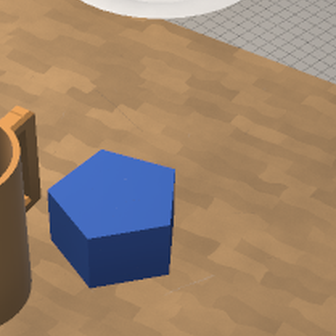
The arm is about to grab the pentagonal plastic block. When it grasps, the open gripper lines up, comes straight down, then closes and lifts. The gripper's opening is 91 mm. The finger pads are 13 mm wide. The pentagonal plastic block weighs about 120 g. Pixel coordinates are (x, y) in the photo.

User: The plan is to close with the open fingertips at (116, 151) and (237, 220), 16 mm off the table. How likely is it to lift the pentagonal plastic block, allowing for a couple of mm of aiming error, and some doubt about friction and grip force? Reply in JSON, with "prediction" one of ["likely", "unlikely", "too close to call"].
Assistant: {"prediction": "unlikely"}
